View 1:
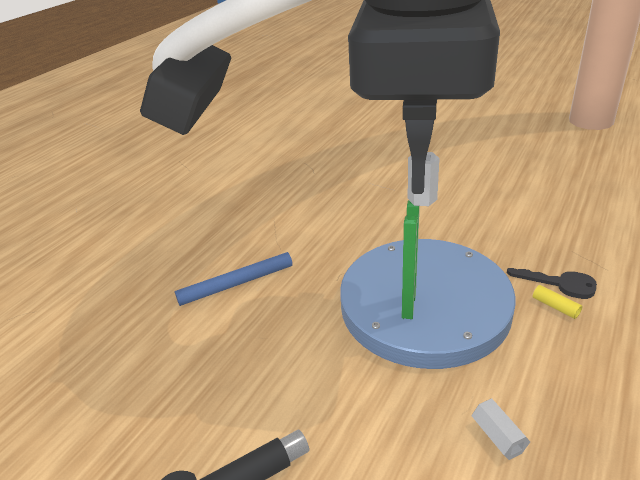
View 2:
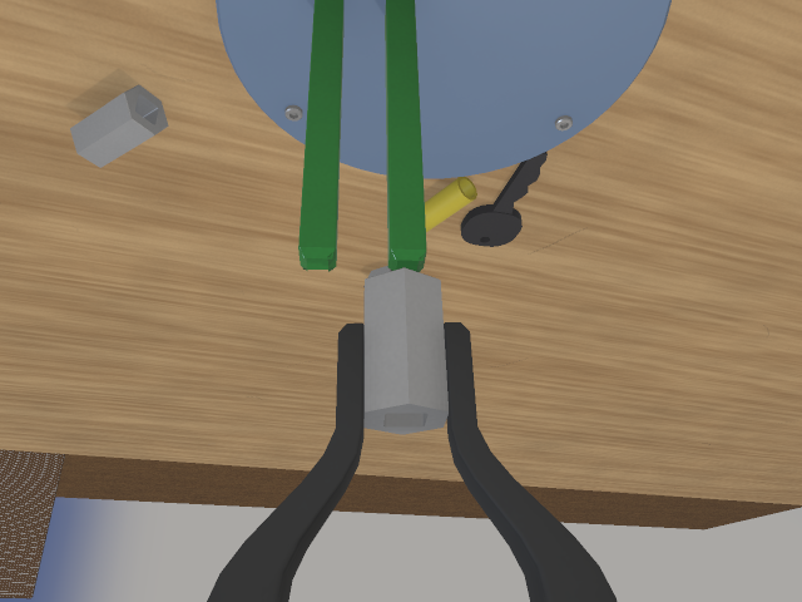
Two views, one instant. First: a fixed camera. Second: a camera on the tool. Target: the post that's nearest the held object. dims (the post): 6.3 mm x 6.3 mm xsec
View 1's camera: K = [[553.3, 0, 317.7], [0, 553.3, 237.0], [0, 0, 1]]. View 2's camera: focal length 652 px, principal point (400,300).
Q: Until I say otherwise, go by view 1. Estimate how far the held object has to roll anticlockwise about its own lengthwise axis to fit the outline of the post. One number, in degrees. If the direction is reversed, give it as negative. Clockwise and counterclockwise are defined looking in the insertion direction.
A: 0
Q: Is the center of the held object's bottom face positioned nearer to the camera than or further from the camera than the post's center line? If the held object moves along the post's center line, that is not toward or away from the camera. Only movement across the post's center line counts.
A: nearer
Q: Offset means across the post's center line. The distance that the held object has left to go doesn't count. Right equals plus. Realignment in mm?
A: -5 mm
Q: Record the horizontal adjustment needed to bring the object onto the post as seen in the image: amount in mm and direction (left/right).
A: 5 mm left
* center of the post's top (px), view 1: (413,201)
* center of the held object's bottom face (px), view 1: (422,199)
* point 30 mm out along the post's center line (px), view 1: (415,149)
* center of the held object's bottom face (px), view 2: (401,289)
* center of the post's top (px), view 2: (407,266)
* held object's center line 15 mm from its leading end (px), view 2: (403,367)
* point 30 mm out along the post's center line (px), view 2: (412,435)
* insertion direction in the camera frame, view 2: [-0.02, -0.88, 0.48]
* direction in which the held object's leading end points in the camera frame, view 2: [-0.03, -0.87, 0.49]
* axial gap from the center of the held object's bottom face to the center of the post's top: 2 mm
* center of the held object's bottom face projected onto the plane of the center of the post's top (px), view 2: (401,279)
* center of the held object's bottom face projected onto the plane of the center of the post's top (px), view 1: (422,202)
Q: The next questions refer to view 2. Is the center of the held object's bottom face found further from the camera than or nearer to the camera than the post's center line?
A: further
